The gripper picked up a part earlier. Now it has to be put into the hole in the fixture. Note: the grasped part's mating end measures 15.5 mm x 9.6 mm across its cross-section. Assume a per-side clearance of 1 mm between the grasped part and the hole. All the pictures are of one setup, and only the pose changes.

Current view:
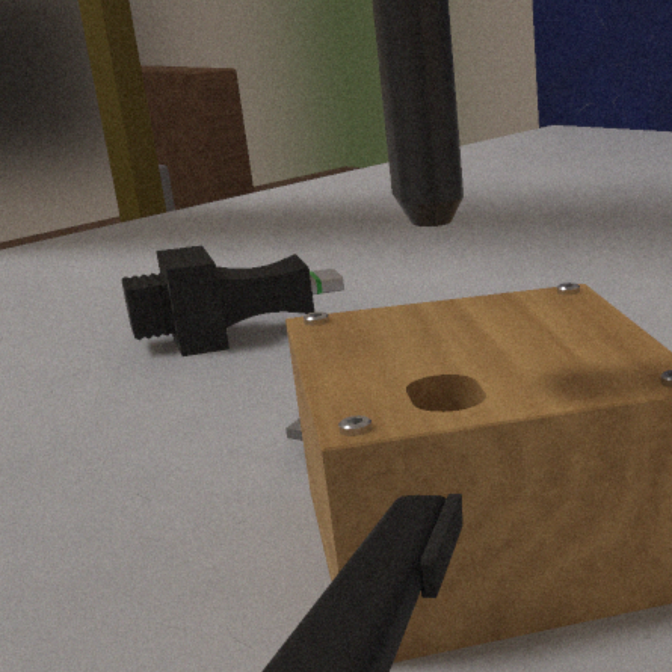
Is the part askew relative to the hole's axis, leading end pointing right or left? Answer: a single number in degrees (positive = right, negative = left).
0

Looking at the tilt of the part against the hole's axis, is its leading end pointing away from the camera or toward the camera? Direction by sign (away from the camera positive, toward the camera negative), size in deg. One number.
0

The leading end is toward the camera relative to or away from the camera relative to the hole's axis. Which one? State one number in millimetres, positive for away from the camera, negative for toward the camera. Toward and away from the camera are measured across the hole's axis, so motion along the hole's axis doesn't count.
0.0

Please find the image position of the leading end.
x=429, y=220

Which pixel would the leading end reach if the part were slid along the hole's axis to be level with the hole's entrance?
x=445, y=392

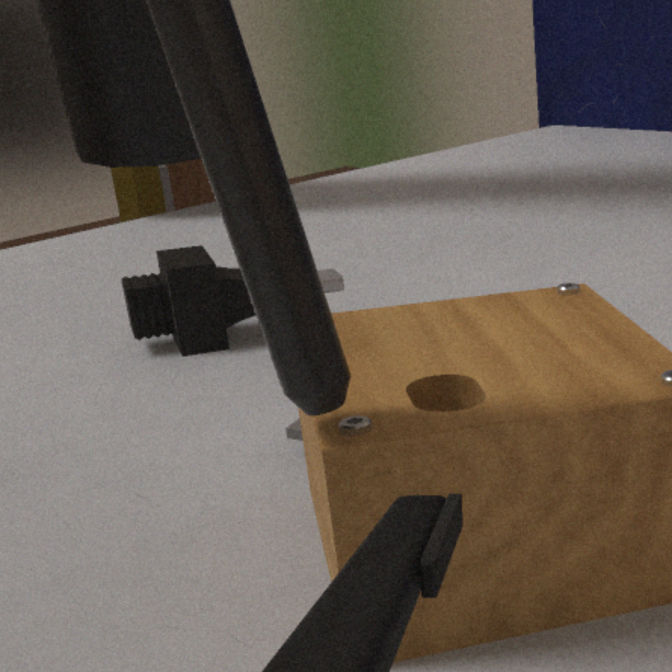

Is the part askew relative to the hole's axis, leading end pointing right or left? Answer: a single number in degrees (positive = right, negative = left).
10

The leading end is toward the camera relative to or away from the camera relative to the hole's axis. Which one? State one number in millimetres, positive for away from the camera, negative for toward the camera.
-11.4

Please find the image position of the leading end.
x=323, y=404

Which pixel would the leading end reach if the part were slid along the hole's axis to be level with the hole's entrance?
x=327, y=431

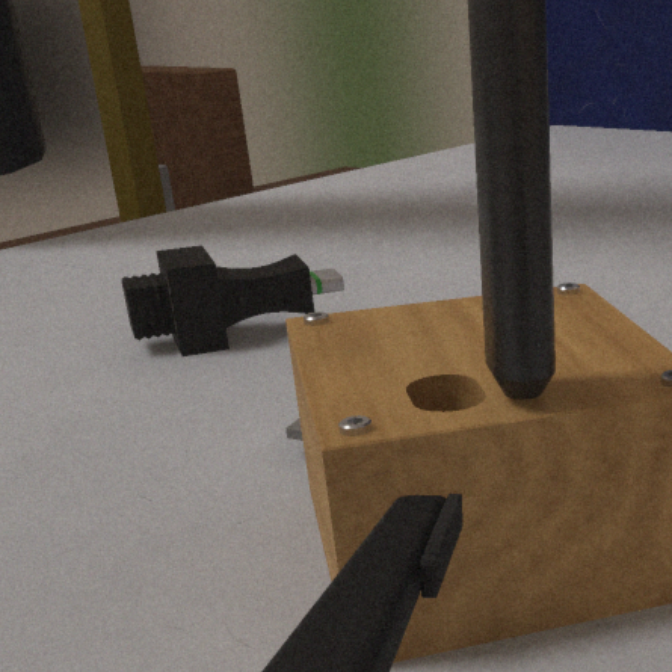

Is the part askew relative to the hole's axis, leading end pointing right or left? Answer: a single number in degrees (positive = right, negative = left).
-1

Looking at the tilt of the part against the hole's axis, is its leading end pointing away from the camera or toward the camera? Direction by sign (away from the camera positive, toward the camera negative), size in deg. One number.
-1

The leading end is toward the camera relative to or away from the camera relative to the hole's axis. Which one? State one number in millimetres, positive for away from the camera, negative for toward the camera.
-4.9

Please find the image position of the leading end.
x=521, y=390

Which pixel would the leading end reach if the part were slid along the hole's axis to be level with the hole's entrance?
x=521, y=397

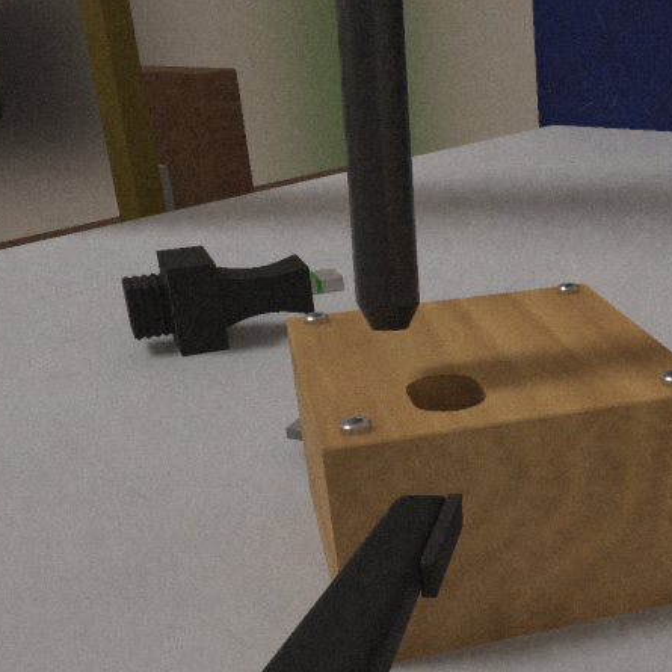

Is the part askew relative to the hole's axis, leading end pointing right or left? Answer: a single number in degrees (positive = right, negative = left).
-2

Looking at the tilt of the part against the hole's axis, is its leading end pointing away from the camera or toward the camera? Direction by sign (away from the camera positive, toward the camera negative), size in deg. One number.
-10

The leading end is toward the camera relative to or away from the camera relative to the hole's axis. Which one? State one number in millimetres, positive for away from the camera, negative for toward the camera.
6.3

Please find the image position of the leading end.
x=389, y=327

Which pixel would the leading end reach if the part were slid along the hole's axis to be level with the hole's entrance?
x=395, y=383

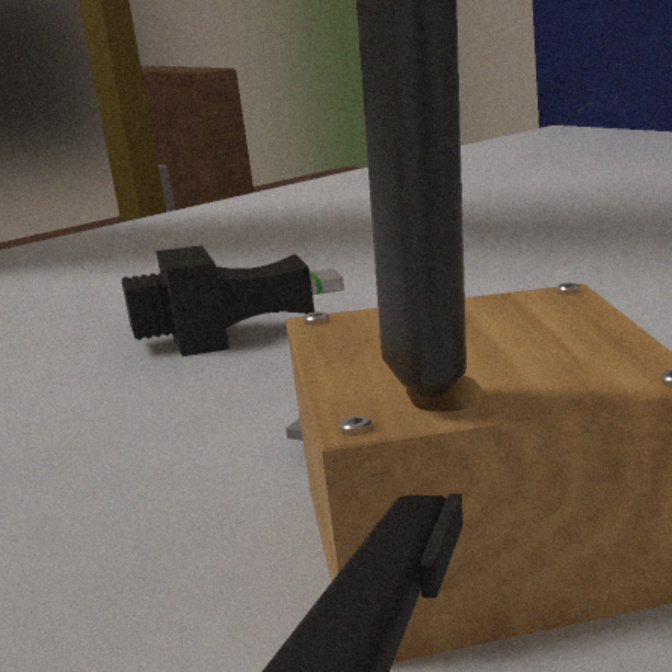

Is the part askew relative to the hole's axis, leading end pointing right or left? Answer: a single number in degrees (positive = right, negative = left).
-2

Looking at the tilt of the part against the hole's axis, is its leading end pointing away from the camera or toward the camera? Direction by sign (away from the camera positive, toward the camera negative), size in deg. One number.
10

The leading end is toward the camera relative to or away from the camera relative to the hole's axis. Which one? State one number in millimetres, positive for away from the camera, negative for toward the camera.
-4.9

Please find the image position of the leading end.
x=424, y=384

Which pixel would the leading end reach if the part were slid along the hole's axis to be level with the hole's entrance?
x=426, y=404

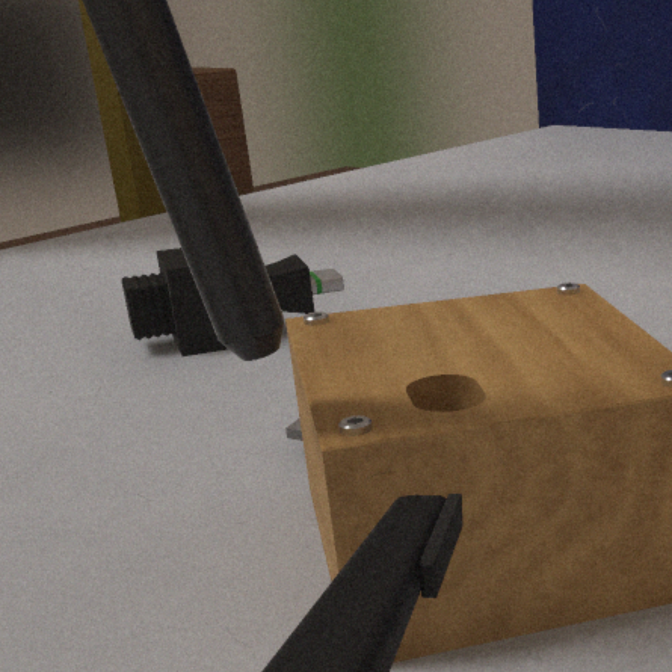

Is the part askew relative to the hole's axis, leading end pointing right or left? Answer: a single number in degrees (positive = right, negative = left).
11

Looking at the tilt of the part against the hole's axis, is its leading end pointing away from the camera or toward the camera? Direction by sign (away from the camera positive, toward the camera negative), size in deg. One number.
1

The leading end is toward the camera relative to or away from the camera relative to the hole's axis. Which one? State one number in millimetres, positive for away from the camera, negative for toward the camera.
-3.2

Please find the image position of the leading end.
x=259, y=348

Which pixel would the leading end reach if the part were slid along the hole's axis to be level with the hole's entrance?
x=270, y=419

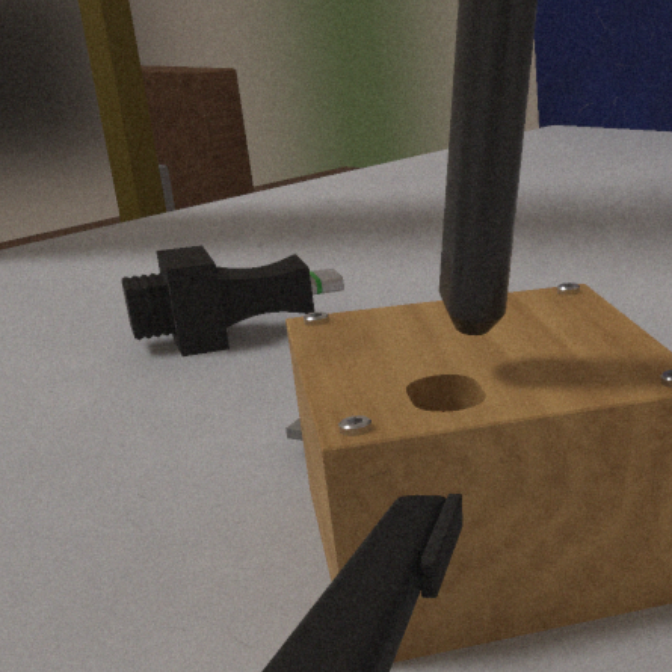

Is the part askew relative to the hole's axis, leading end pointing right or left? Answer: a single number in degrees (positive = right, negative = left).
-8

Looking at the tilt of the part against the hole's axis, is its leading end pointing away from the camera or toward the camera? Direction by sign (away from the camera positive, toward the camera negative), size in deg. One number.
11

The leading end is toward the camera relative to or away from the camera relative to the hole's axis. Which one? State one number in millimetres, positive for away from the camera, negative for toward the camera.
7.9

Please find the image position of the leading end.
x=470, y=322

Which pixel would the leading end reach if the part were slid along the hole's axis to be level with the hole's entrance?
x=474, y=373

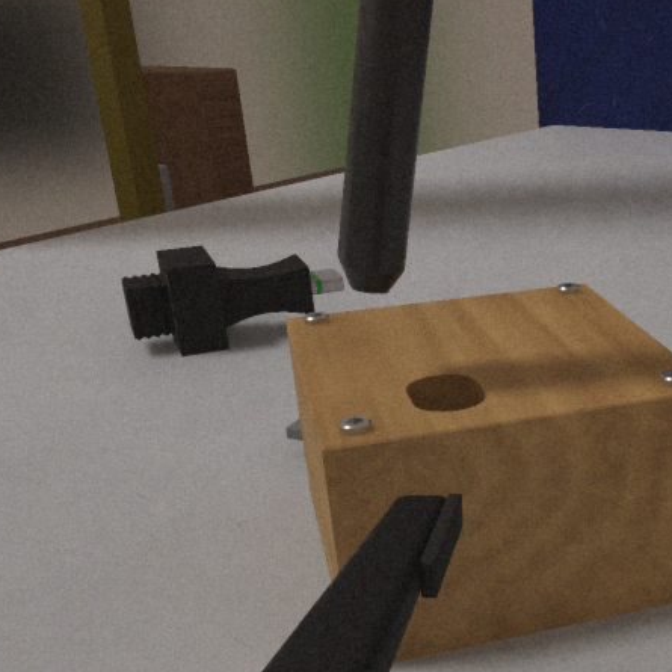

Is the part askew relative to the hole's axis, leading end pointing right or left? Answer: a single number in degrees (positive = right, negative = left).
-12

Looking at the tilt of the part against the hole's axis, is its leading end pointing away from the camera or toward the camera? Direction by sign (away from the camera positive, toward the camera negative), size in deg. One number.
-2

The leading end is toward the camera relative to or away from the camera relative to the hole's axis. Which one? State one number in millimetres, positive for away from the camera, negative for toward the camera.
6.7

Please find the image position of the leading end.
x=368, y=286

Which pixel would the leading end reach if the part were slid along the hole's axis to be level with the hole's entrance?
x=379, y=384
